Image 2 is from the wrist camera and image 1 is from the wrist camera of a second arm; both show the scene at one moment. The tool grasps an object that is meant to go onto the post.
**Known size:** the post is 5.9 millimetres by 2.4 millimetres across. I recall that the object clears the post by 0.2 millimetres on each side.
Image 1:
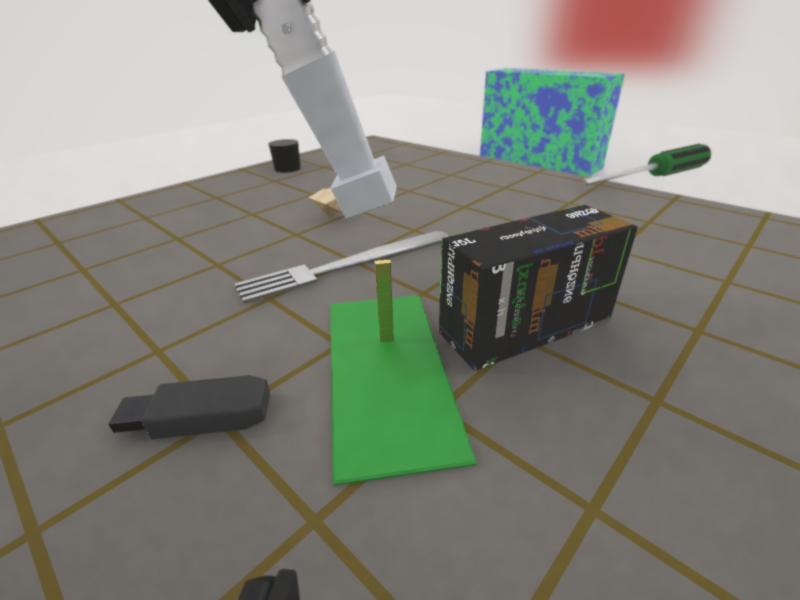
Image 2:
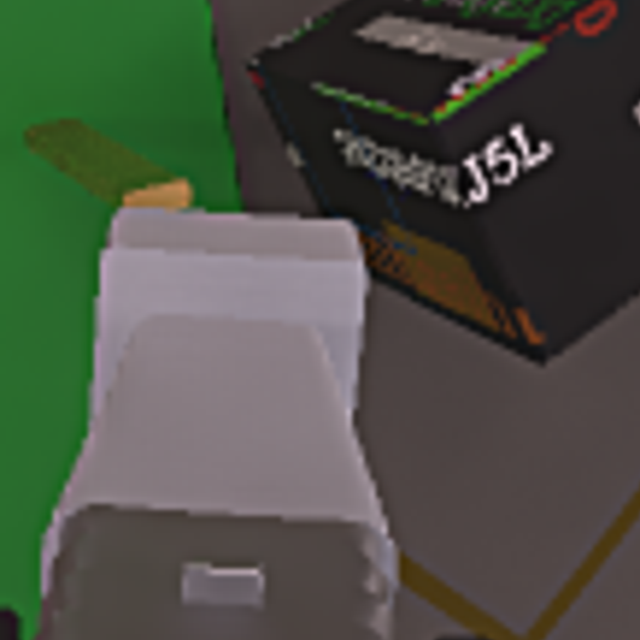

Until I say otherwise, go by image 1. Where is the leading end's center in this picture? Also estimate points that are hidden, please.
[371, 202]
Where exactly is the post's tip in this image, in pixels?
[382, 261]
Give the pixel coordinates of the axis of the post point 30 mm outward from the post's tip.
[378, 182]
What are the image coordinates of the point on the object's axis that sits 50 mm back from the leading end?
[297, 41]
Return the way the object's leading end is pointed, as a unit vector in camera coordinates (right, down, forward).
[0.37, 0.76, 0.53]
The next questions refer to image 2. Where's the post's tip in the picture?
[157, 200]
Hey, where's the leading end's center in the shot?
[228, 304]
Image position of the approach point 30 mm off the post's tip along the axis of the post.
[289, 280]
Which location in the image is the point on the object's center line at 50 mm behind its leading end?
[216, 632]
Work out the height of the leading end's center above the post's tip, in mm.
24 mm
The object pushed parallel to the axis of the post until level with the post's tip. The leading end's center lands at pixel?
[131, 235]
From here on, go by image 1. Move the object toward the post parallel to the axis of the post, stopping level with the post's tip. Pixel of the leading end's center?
[375, 265]
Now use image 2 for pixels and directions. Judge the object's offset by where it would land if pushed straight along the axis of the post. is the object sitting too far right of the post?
no
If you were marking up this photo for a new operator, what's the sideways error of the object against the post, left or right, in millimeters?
Left, 2 mm
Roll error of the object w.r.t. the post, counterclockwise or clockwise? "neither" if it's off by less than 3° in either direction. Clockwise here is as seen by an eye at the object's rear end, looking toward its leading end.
clockwise
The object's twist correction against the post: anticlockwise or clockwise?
The twist correction is anticlockwise.
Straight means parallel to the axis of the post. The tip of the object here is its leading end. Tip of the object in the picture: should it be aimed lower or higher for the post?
lower
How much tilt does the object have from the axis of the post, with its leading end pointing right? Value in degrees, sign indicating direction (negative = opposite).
20.4
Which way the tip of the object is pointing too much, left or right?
It points too much to the right.
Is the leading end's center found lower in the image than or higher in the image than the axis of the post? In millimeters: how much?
lower, 3 mm
